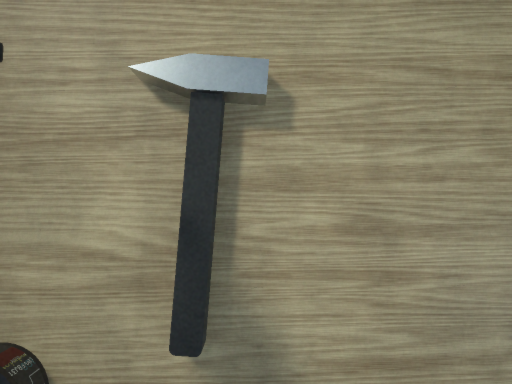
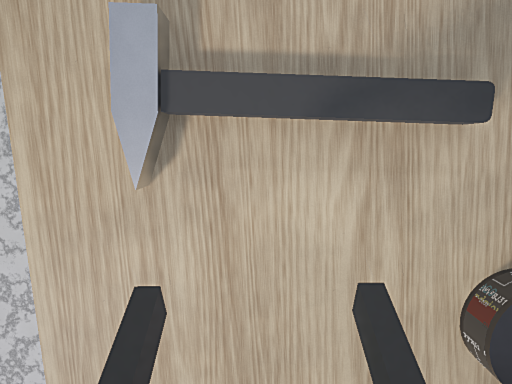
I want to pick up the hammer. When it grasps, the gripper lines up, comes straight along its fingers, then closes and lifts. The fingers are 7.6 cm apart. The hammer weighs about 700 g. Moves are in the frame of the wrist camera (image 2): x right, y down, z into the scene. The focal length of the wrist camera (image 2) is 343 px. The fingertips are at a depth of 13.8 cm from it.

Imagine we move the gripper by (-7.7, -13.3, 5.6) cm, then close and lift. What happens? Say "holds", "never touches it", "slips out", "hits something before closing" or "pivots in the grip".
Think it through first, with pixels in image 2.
Open fingertips: (54, 32) and (189, 29)
Their height above the table: 4.9 cm
Way in: clear.
Between the pads: nothing. They close 1.7 cm short of it.
Answer: never touches it
